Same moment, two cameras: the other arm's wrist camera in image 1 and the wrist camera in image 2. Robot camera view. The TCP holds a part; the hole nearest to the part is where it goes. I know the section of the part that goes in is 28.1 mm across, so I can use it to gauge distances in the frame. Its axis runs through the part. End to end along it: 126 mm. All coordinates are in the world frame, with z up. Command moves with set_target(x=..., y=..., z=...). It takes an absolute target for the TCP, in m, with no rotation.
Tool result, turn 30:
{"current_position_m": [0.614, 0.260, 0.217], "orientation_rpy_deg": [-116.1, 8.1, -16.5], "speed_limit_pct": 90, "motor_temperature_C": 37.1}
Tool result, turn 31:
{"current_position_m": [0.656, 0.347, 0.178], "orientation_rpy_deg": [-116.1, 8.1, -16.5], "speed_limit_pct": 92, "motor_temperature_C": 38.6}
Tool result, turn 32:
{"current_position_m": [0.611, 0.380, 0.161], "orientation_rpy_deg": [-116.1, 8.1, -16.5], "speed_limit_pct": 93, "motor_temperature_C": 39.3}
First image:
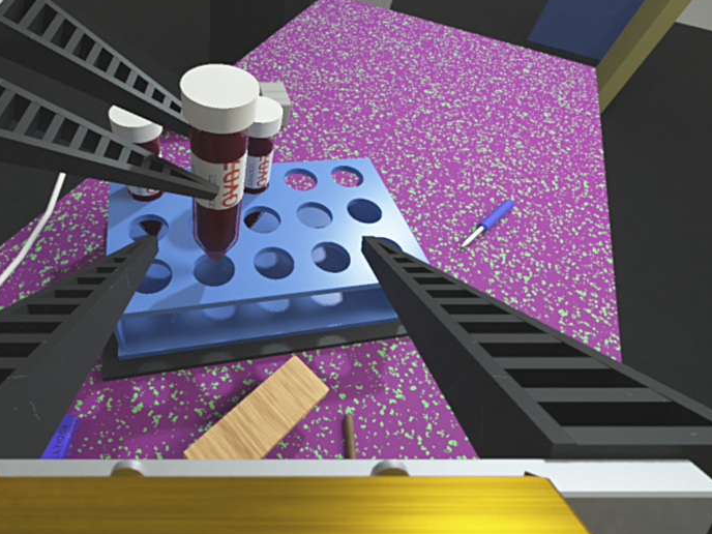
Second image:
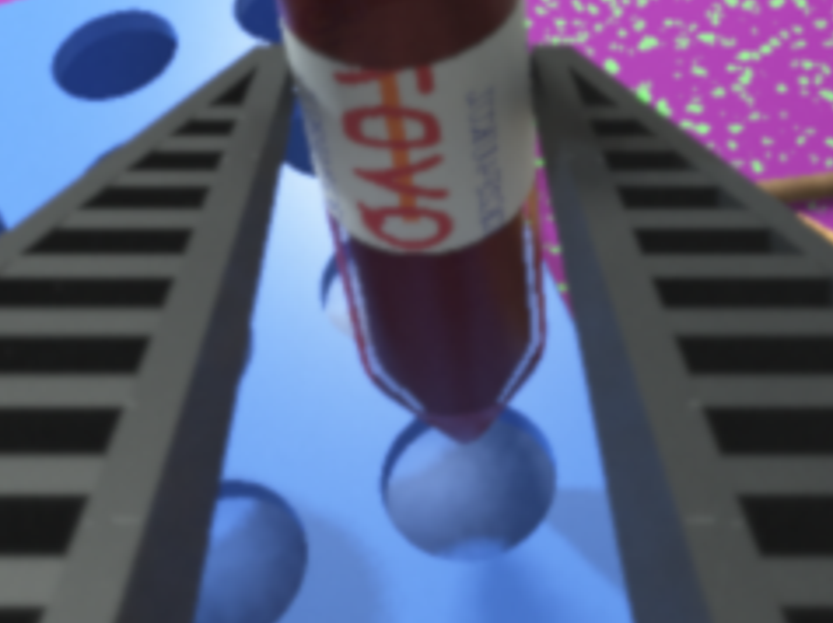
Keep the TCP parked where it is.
set_target(x=0.611, y=0.380, z=0.161)

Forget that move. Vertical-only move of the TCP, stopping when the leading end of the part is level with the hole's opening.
set_target(x=0.611, y=0.380, z=0.147)

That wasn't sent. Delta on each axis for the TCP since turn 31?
[-0.045, 0.033, -0.017]
